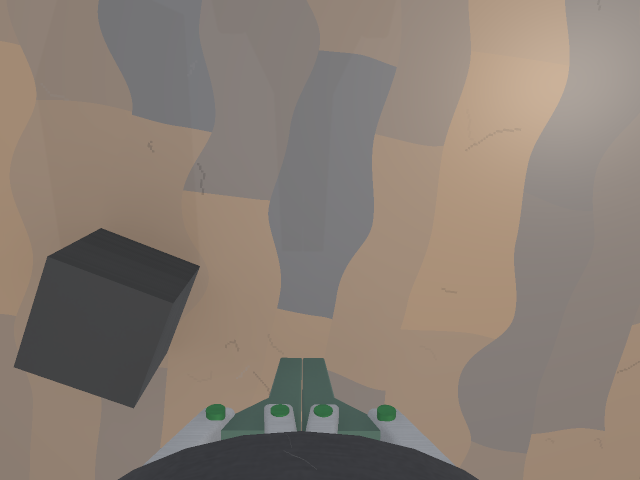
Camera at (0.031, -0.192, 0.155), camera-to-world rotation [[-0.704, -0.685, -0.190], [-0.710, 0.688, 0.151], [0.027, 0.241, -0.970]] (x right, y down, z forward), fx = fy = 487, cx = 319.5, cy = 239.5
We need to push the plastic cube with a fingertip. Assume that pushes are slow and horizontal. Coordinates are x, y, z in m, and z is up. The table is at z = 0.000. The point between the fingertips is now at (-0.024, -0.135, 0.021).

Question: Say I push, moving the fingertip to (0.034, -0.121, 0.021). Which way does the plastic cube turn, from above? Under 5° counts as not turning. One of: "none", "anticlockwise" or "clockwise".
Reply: anticlockwise

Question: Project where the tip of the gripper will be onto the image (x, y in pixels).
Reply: (123, 292)

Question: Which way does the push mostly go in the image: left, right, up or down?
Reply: left

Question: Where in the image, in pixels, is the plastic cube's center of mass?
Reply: (116, 311)
